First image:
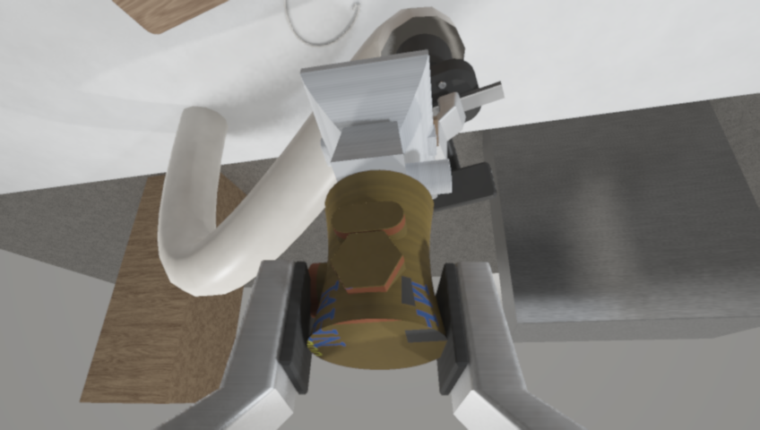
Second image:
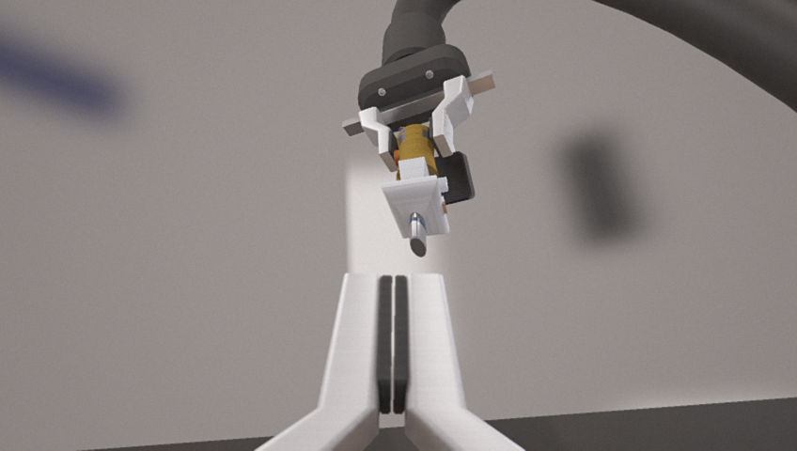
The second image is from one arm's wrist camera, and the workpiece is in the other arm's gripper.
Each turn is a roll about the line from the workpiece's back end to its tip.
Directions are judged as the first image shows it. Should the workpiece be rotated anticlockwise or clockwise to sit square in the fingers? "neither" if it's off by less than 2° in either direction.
clockwise

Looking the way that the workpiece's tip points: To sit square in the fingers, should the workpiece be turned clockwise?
yes
